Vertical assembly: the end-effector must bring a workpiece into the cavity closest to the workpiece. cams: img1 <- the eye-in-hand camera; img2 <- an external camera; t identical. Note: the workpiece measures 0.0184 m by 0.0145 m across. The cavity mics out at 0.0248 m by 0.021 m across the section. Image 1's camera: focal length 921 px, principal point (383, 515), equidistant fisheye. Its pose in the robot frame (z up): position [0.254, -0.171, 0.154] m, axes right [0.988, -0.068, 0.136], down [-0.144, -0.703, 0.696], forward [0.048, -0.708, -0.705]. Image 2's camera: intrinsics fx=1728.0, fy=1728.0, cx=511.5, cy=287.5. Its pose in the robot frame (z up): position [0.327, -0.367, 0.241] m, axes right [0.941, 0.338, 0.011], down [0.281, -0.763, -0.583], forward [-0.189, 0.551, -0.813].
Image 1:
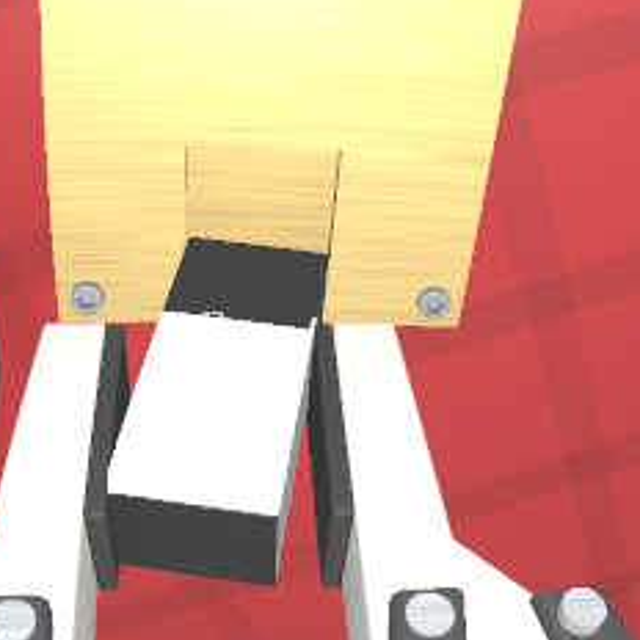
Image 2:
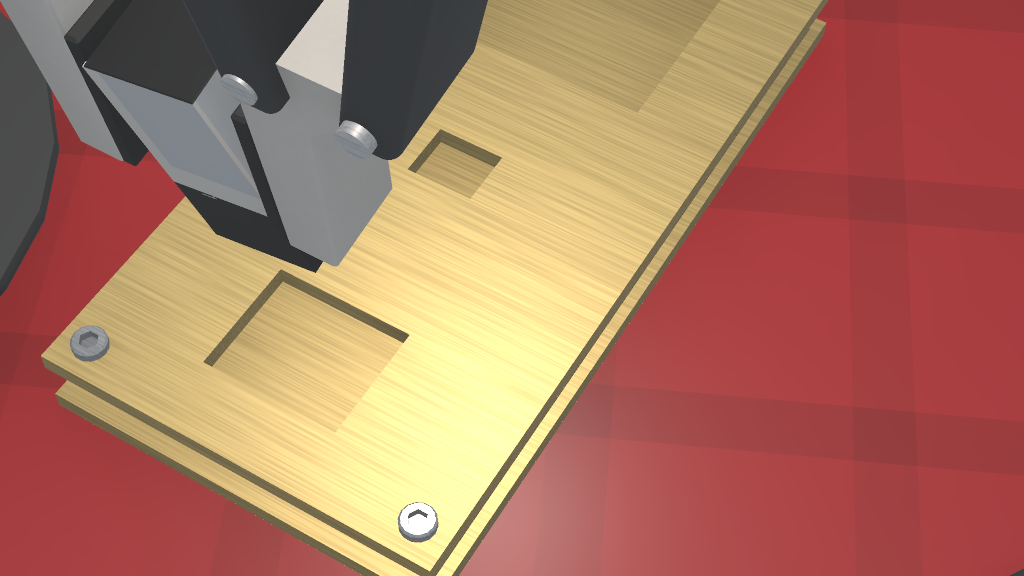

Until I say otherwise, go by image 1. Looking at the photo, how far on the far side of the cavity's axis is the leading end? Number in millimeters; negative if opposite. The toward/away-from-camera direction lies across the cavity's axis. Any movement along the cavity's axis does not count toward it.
-2.7

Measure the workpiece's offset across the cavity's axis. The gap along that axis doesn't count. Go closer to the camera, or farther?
Farther.

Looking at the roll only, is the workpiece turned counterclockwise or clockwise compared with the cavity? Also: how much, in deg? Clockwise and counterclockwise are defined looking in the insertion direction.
0°

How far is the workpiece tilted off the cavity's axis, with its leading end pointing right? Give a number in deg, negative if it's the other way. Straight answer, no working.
12

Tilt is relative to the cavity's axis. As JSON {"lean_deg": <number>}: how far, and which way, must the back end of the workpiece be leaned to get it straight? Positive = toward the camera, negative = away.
{"lean_deg": 12}
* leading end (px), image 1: (257, 285)
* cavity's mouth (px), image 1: (260, 206)
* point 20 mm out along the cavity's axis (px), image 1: (263, 264)
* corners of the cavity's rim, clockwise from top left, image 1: (185, 146), (341, 151), (329, 263), (184, 261)
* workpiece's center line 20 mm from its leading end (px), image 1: (228, 395)
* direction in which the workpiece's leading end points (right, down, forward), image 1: [0.09, -0.82, 0.56]
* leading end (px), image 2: (292, 213)
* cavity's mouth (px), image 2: (307, 348)
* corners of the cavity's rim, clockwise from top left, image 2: (280, 269), (409, 334), (335, 432), (203, 362)
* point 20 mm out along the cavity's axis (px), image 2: (295, 273)
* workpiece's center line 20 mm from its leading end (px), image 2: (236, 134)
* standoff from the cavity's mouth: 30.7 mm
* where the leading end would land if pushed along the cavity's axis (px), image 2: (310, 333)
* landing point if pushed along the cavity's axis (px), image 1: (253, 192)
